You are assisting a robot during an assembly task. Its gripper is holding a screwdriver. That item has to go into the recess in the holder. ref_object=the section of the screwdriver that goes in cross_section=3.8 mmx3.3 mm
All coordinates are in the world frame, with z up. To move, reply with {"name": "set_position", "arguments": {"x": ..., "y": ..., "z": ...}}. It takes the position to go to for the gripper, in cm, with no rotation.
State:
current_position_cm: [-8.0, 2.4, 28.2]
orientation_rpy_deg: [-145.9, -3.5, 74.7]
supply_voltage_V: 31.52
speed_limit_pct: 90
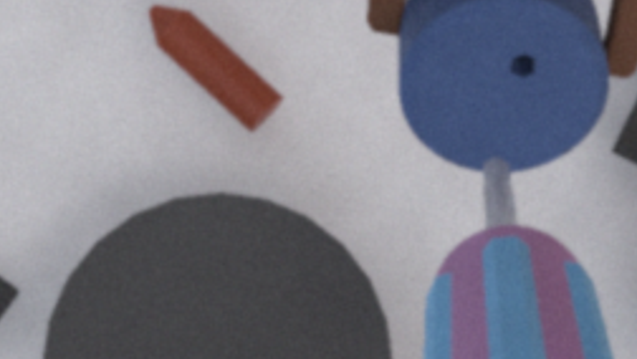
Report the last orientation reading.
[-145.9, -3.5, 74.7]
